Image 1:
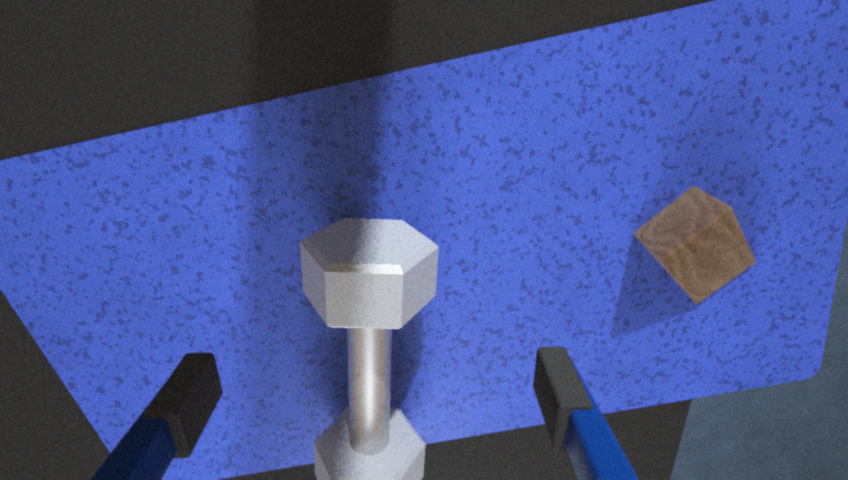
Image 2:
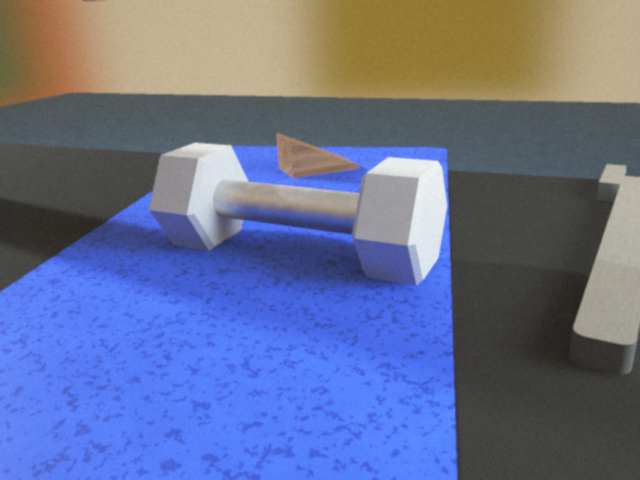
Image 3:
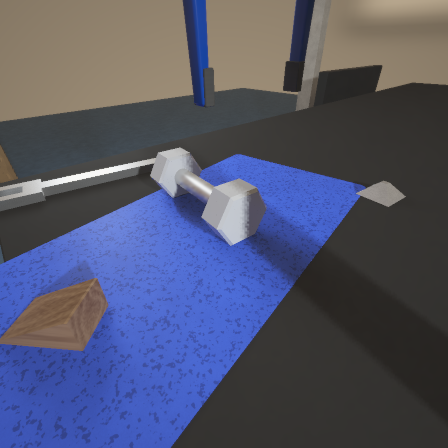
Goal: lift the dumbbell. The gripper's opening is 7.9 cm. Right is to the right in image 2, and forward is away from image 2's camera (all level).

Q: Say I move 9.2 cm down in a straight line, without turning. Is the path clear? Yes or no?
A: Yes
